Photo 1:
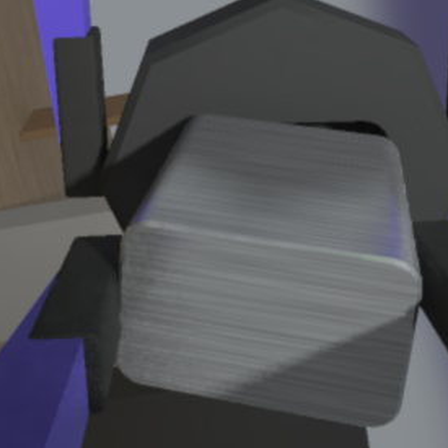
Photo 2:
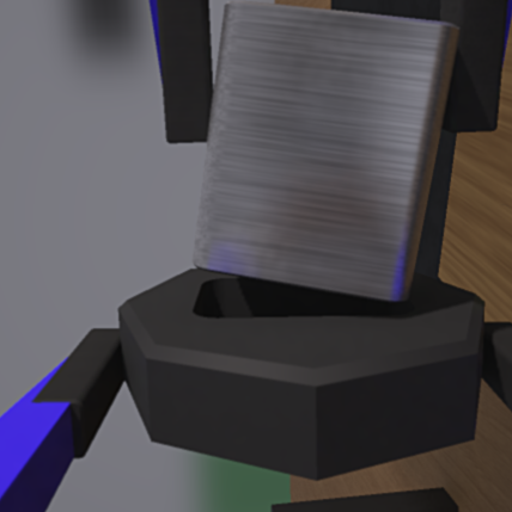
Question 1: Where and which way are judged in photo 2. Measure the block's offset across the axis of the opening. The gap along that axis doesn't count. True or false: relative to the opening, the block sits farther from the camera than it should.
False

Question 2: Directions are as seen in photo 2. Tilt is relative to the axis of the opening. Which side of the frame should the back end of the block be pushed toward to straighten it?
Left
